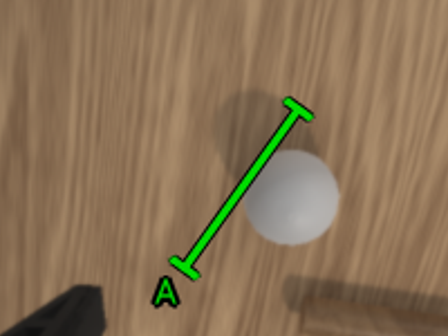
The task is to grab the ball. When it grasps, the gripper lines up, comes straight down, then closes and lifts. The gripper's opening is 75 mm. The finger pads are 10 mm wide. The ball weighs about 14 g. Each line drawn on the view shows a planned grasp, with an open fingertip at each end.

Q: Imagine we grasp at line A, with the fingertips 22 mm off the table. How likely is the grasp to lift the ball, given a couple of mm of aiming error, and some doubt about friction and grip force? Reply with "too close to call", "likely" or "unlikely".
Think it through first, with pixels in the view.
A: Open fingertips: [184, 267] and [298, 109]
Way in: clear.
The fingers overlap it by 7 mm from their tips.
They only catch its edge, so the first finger pushes it aside.
Answer: unlikely
